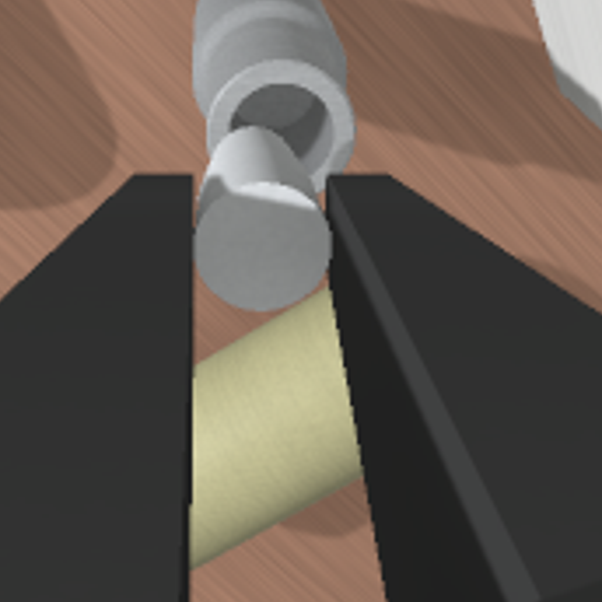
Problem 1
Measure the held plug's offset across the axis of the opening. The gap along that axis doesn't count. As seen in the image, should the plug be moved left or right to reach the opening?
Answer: Right
